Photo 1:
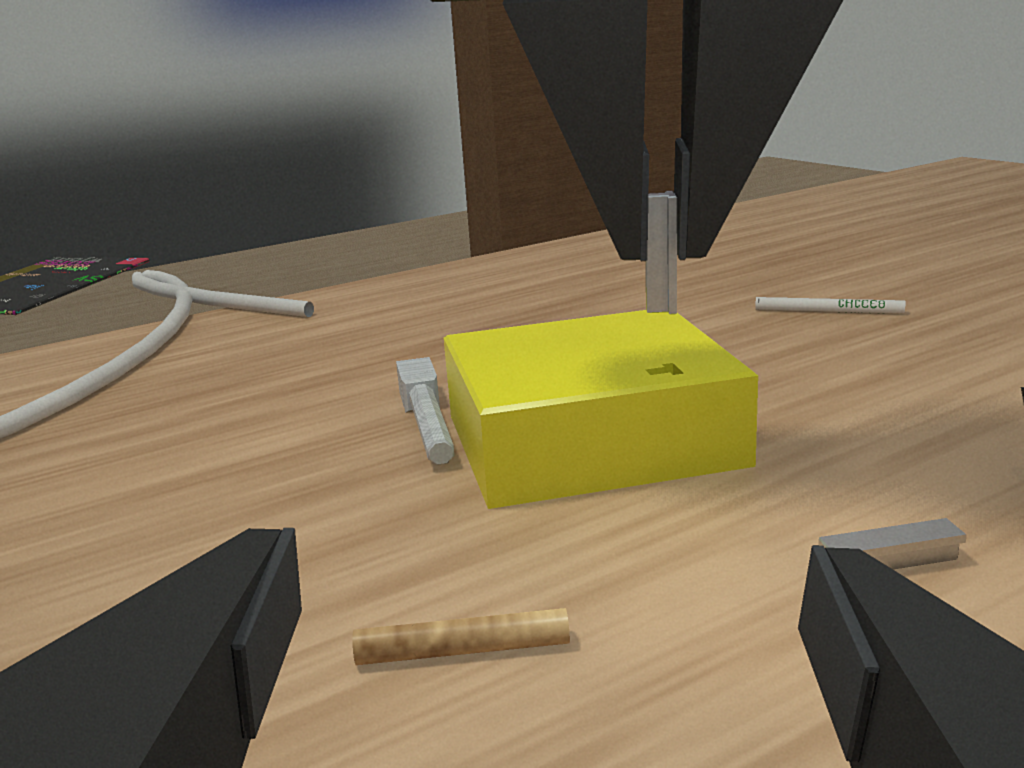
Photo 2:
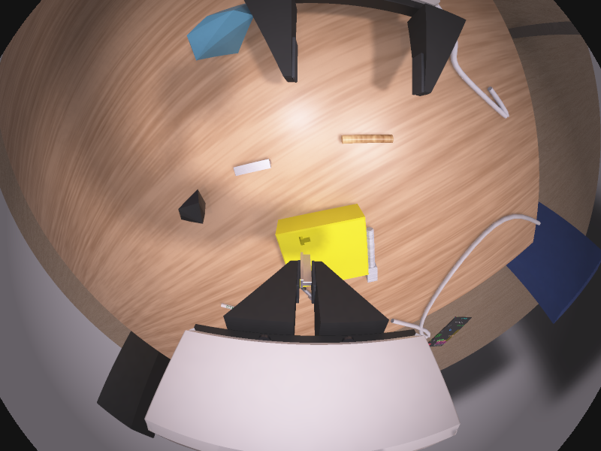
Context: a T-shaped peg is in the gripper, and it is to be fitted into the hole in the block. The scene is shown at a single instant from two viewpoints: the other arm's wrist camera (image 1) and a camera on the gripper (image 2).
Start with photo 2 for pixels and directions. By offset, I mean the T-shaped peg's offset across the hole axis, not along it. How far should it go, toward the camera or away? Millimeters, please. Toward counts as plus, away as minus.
+4.3 mm

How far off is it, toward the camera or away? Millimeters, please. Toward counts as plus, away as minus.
-4.3 mm

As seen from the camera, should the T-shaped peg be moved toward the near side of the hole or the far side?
near

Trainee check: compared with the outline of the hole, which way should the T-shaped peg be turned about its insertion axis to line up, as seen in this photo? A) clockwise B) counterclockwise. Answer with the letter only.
B

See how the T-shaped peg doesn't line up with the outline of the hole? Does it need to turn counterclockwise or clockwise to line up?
counterclockwise
